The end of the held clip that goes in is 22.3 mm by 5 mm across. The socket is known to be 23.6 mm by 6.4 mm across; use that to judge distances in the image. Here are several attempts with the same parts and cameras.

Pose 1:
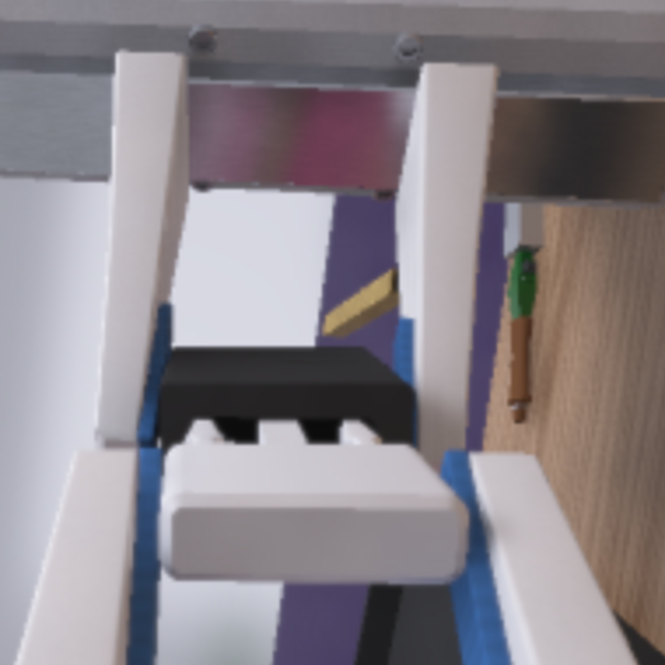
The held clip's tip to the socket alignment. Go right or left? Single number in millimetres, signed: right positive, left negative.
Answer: 1.5
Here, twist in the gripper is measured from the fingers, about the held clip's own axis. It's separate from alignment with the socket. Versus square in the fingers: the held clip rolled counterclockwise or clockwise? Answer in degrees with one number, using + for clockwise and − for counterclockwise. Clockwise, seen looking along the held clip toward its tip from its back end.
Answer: 0
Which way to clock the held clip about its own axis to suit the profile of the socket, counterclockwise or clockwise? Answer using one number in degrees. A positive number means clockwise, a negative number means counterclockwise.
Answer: 0
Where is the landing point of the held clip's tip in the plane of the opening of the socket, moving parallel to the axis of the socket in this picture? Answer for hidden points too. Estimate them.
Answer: [272, 427]
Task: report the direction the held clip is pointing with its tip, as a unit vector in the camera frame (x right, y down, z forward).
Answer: [0.05, -0.22, 0.97]

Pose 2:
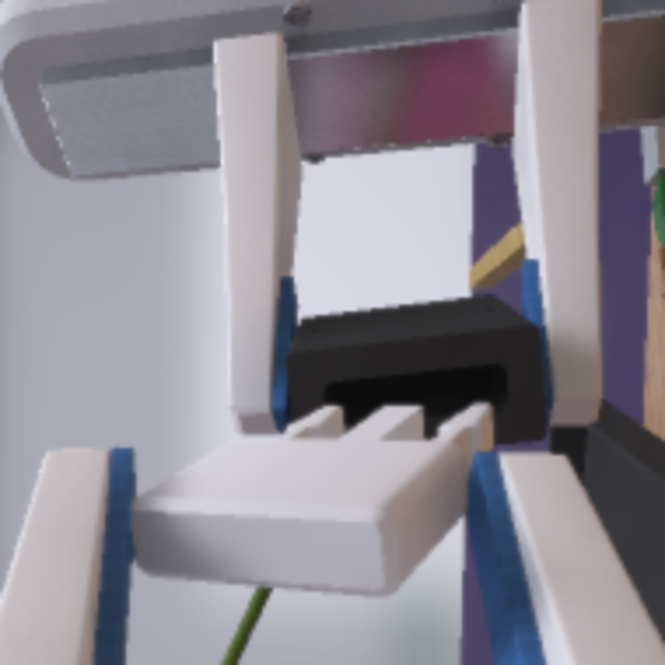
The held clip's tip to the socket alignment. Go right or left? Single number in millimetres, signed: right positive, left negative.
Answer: 1.9
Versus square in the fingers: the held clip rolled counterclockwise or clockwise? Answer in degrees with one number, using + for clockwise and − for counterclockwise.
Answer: -9
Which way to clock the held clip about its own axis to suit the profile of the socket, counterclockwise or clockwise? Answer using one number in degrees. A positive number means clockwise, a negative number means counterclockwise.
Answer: -1
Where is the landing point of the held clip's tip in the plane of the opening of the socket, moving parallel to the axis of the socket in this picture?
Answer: [399, 398]
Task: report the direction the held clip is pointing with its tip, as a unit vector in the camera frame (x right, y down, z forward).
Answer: [0.53, -0.28, 0.80]

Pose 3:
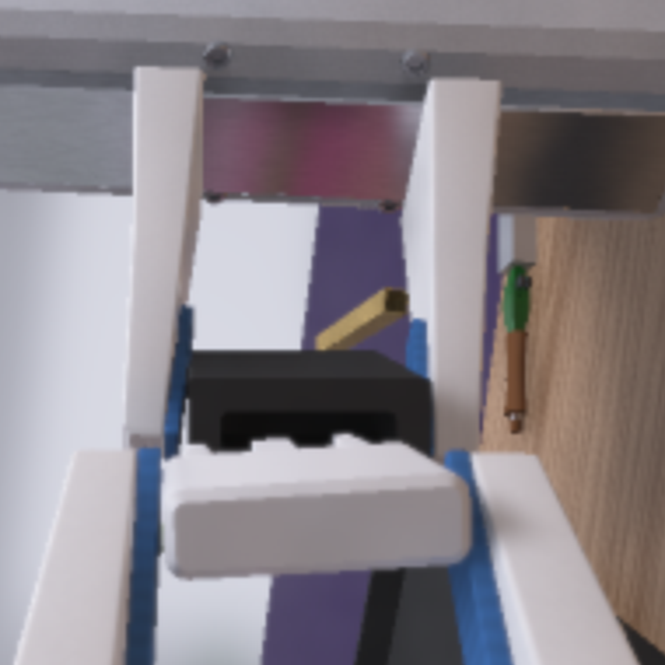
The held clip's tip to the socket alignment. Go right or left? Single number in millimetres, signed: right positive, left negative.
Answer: 6.1
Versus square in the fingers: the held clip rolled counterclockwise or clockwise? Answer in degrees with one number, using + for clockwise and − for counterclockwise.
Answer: -4
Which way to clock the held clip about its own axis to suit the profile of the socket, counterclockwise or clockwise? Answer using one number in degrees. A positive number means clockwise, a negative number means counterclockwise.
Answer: 4
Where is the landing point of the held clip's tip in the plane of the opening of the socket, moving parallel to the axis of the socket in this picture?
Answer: [262, 438]
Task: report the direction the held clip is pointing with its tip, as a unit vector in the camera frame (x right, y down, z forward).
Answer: [0.02, -0.14, 0.99]

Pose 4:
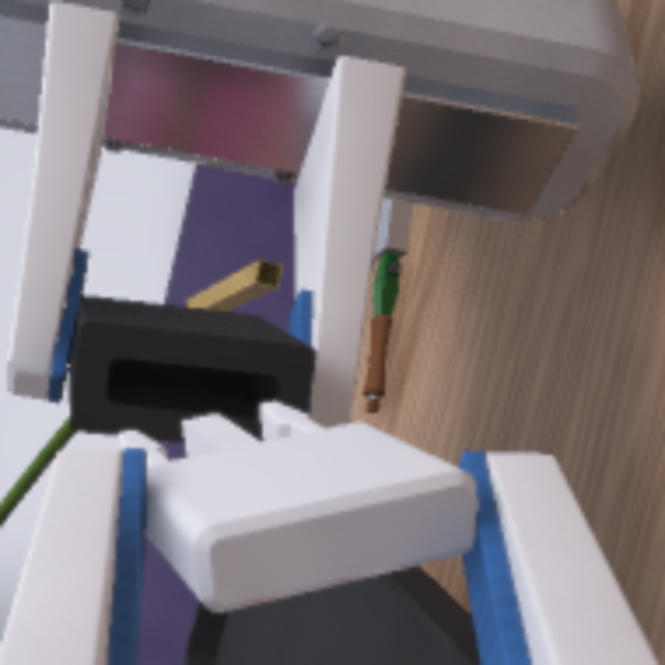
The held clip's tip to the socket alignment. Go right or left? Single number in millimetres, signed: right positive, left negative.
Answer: 1.2
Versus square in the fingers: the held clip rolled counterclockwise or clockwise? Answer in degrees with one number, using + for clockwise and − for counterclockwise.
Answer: -8
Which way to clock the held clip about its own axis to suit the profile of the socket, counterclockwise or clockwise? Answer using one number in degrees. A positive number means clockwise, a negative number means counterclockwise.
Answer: 15
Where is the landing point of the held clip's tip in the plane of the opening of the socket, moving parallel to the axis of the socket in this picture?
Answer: [184, 407]
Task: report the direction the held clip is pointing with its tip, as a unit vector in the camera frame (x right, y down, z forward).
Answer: [-0.24, -0.24, 0.94]

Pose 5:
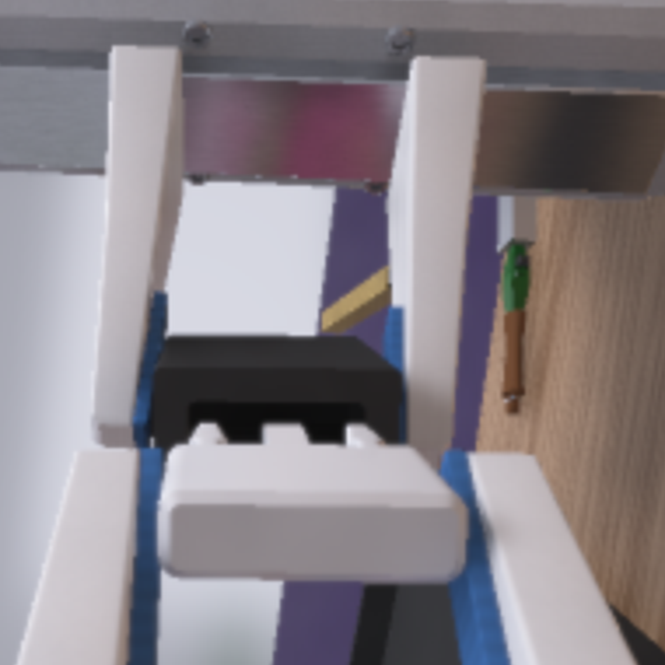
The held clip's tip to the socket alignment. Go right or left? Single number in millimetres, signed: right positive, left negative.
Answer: 0.0
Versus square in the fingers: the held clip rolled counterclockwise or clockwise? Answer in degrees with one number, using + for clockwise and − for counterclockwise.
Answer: 0
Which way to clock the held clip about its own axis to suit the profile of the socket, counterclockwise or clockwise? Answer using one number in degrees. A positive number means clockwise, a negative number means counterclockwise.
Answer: 0
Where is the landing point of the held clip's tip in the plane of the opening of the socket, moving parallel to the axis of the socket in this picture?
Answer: [275, 425]
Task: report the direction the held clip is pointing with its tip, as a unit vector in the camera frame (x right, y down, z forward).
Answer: [0.07, -0.21, 0.98]

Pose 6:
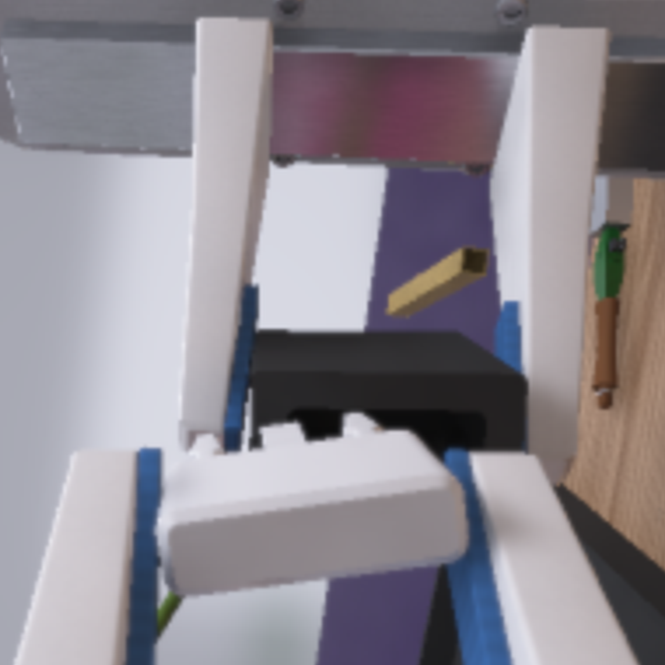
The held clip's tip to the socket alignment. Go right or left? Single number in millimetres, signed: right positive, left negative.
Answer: 12.4
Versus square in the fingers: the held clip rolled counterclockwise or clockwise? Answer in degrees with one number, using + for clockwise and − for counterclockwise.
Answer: -9
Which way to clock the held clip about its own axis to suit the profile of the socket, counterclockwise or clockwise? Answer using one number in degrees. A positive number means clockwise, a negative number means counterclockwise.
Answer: 9
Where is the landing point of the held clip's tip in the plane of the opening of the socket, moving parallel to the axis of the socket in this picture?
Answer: [281, 442]
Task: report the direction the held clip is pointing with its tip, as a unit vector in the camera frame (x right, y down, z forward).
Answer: [0.07, -0.21, 0.98]

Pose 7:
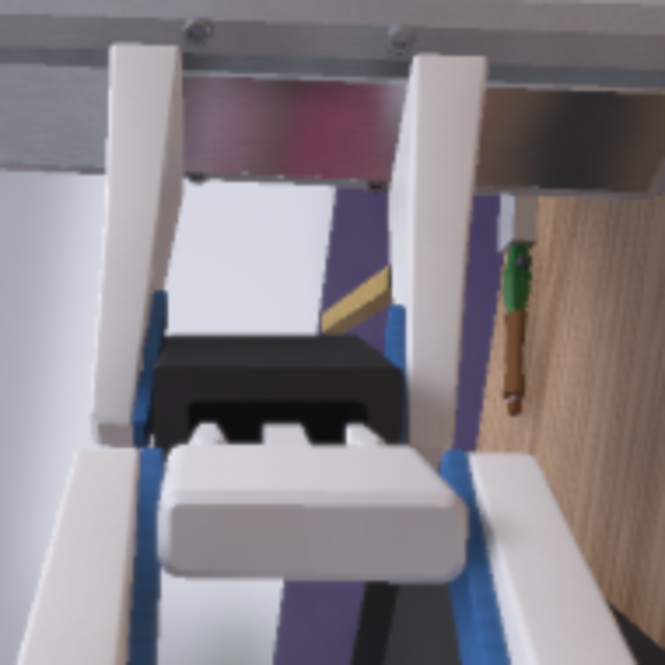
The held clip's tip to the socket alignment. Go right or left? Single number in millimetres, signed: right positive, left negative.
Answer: 0.0
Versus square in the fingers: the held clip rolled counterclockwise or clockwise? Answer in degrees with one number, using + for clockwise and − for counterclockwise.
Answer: 0
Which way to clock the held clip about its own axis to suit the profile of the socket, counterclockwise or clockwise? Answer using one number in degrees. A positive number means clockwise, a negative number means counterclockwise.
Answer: 0
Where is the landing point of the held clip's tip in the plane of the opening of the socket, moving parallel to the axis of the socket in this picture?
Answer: [276, 427]
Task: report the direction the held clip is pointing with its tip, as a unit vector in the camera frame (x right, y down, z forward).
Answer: [0.07, -0.20, 0.98]

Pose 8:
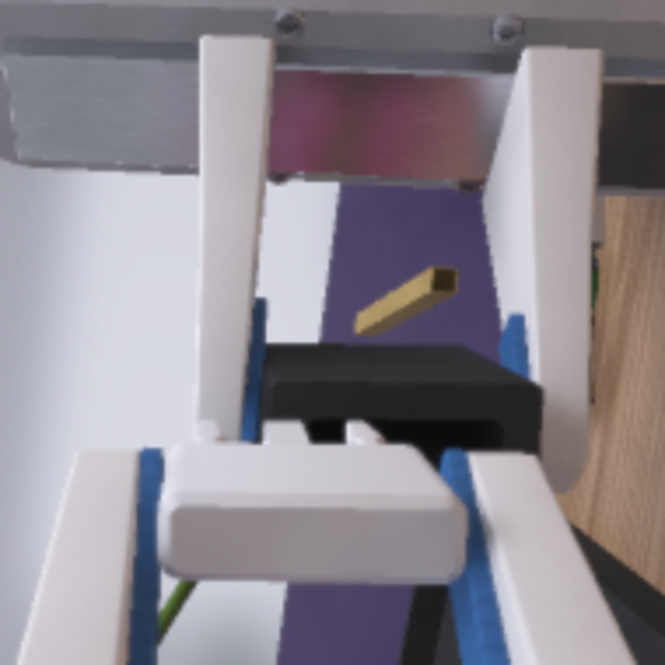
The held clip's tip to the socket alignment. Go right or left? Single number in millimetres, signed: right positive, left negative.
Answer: 15.0
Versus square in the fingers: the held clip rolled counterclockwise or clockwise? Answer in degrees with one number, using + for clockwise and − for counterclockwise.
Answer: 0
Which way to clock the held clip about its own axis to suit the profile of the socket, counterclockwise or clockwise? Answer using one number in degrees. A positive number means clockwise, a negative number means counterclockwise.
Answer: 0
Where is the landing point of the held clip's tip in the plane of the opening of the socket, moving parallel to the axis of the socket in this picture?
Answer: [280, 438]
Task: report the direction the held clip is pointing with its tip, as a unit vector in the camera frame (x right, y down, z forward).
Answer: [0.06, -0.22, 0.97]
